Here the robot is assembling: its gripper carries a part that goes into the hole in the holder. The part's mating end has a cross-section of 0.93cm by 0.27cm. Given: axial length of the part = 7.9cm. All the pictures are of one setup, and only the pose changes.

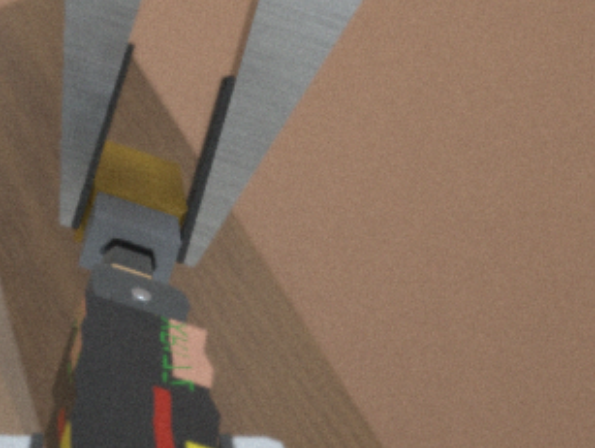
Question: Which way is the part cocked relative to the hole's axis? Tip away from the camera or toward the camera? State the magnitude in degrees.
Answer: 0°

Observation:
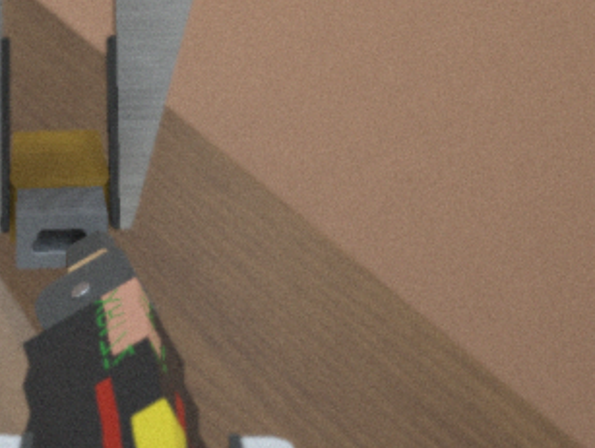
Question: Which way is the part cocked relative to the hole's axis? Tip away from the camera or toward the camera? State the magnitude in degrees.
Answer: 0°

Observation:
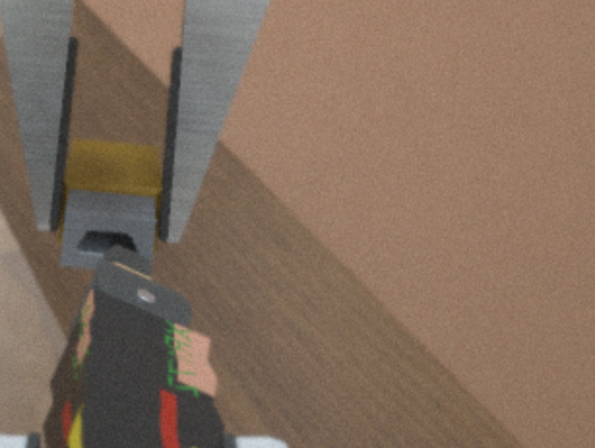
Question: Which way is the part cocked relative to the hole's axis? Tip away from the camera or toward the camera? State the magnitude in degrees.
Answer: Toward, 1°

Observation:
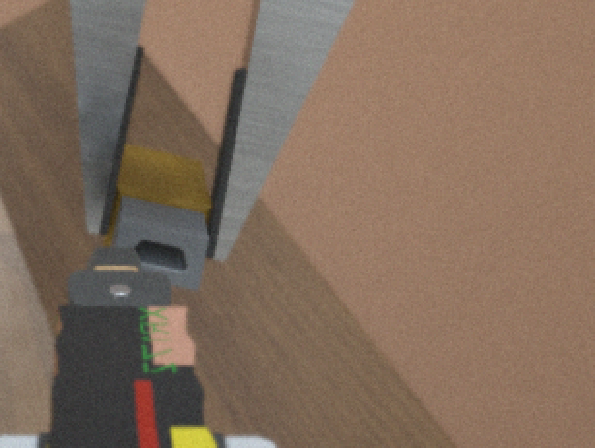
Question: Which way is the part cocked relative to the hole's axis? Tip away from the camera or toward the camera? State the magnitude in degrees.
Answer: Toward, 1°

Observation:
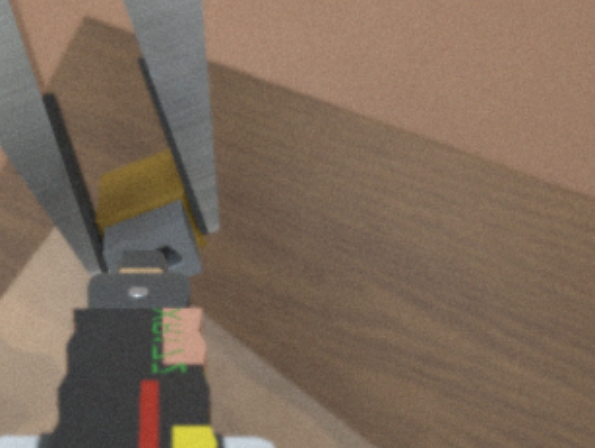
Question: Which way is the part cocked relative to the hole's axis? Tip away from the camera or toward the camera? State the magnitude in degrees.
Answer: 0°

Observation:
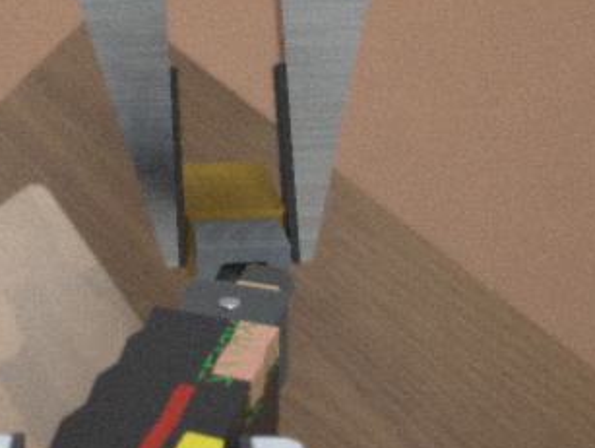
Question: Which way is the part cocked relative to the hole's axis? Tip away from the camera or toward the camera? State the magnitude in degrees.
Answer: Away, 8°
